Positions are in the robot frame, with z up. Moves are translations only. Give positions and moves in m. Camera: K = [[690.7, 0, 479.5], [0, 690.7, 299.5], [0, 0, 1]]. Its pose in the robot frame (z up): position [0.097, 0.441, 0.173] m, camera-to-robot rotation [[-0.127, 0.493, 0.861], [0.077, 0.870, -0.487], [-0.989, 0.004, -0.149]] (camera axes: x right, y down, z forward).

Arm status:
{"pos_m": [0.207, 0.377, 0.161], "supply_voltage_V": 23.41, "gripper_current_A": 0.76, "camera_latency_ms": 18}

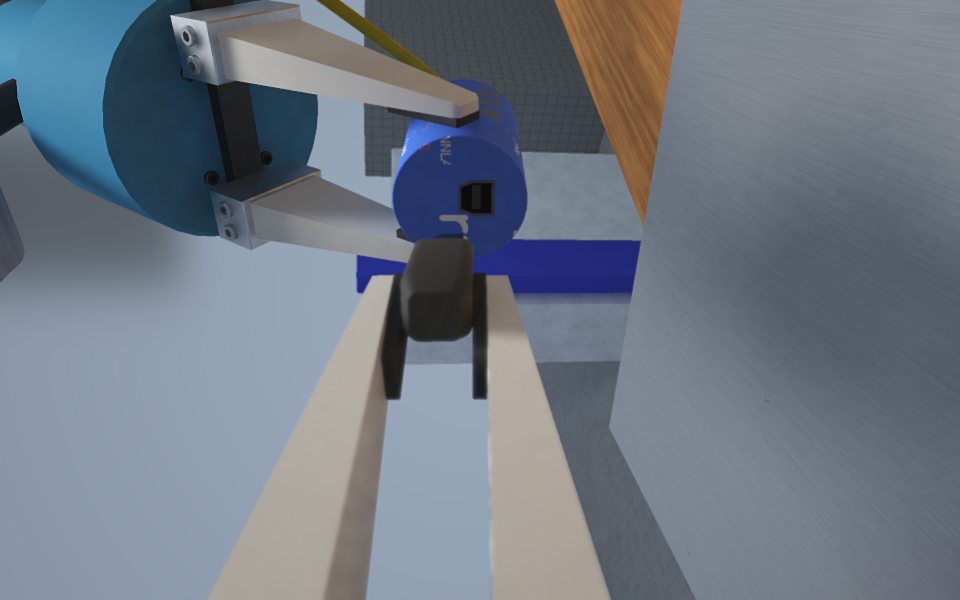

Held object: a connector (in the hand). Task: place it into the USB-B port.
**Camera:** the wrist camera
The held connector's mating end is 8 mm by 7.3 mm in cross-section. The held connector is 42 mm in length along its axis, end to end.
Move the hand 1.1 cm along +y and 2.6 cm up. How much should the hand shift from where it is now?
[0.000, 0.011, 0.026]

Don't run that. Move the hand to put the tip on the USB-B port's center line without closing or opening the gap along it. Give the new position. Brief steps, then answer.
Now at [0.207, 0.377, 0.161]
Move by [-0.001, 0.000, -0.006]
x: 0.207 - 0.001 = 0.206
y: 0.377 + 0.000 = 0.377
z: 0.161 - 0.006 = 0.155
Answer: [0.206, 0.377, 0.155]
